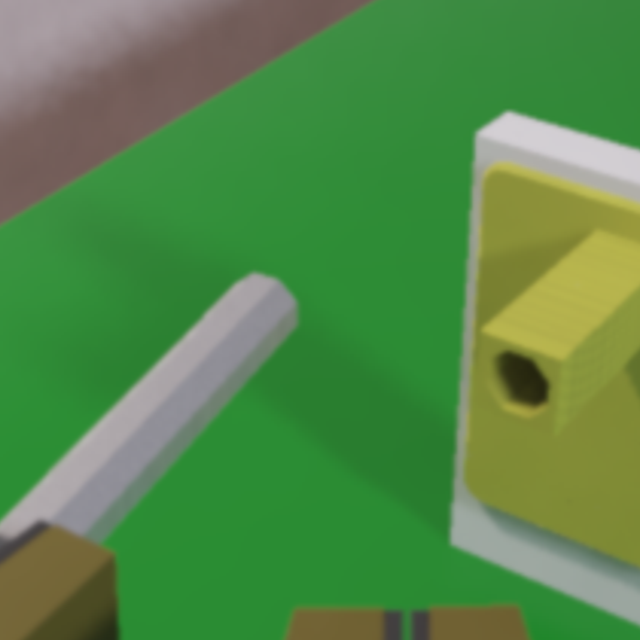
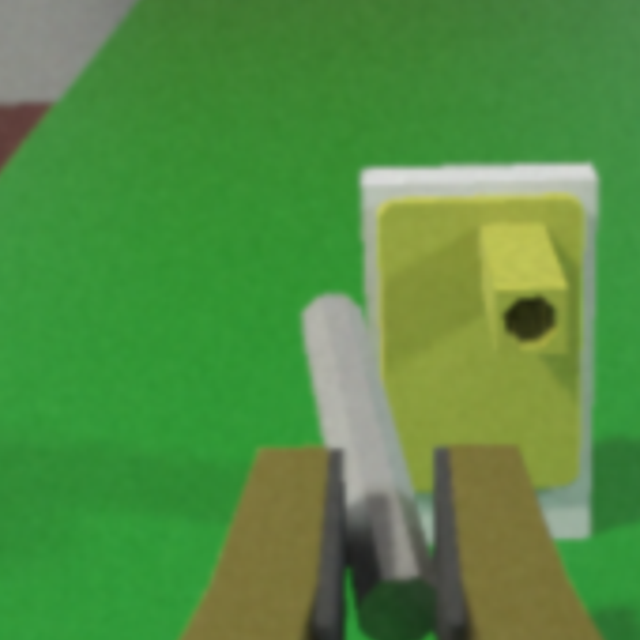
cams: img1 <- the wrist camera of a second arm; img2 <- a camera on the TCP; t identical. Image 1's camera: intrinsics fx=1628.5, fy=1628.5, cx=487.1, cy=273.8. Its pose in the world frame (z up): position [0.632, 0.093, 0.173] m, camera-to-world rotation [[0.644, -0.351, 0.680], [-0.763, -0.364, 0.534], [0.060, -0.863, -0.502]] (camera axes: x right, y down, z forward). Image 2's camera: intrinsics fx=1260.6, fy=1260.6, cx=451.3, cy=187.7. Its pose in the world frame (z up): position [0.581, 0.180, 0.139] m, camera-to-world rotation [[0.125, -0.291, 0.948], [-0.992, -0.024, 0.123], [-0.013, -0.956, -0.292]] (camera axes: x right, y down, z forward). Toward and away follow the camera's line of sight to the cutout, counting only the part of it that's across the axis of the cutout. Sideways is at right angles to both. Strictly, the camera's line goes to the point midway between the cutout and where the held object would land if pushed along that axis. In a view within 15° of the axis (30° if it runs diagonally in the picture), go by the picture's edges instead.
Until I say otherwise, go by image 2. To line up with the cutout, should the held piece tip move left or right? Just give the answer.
right

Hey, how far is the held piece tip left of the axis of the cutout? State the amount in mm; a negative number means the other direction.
+30.2

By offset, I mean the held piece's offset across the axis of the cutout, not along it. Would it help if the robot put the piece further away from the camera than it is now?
Yes

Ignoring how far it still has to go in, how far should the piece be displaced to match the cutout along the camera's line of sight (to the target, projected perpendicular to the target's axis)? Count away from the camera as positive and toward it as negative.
+7.4 mm

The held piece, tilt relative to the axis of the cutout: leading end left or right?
left

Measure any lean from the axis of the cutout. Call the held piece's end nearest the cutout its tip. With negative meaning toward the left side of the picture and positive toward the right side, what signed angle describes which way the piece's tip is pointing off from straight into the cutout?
-8°

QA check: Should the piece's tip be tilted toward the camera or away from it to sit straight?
The tip should be tilted 4° away from the camera.

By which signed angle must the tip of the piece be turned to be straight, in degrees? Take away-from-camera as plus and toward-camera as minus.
+4°

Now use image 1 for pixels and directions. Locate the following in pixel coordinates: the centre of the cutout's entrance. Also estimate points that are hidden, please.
[517, 383]

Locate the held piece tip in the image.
[266, 304]

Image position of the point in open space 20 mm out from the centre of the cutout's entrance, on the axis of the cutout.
[431, 465]

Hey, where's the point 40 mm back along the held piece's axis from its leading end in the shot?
[82, 500]

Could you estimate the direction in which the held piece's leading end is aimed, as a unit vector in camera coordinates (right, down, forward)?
[0.38, -0.50, 0.78]

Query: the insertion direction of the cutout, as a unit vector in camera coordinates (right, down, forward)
[0.50, -0.41, 0.76]

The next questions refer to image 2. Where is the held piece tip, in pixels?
[332, 321]

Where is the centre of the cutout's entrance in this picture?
[531, 322]

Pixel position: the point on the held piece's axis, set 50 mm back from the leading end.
[378, 518]

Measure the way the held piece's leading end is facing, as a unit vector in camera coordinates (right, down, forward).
[-0.19, -0.34, 0.92]

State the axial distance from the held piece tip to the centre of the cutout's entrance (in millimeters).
9.9 mm

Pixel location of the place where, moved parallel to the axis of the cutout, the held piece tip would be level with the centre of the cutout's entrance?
[334, 296]

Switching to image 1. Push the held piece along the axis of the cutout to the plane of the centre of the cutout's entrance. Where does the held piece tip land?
[313, 272]

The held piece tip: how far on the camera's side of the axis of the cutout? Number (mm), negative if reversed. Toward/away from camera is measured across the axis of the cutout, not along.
-15.4

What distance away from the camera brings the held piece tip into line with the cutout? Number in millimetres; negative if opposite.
-15.4

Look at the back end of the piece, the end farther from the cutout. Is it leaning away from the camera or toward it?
Toward it

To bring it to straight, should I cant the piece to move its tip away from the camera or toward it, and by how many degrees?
Tip toward the camera, 3°

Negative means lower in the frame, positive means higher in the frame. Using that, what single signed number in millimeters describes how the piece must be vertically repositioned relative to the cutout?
-27.1 mm
